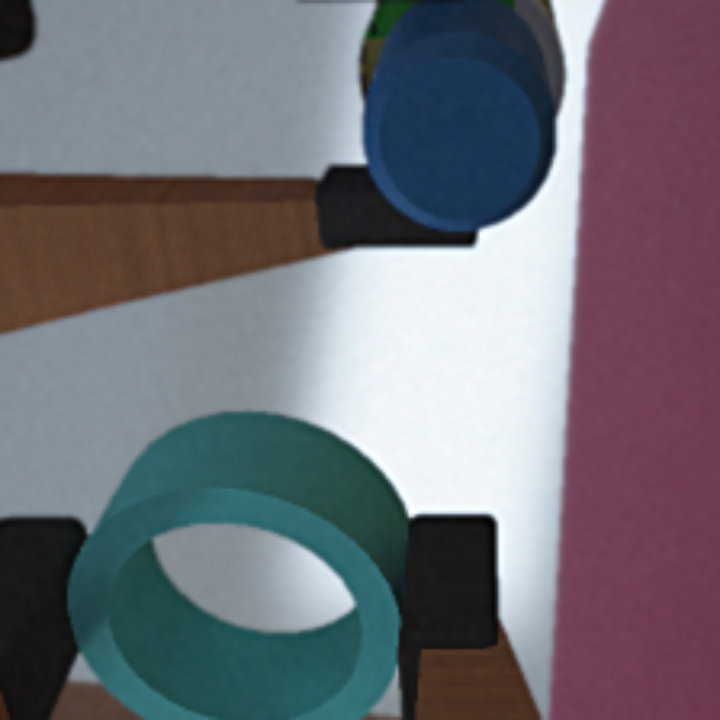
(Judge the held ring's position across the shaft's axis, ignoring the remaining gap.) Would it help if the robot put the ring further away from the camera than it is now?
No
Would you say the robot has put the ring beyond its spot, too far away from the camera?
Yes
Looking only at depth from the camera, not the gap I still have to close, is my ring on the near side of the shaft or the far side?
It's on the far side.
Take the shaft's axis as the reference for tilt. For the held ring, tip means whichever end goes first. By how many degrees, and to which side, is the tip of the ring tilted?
2.7° to the right
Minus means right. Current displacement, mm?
11.1 mm
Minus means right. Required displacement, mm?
-11.1 mm
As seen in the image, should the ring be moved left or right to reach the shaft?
Right
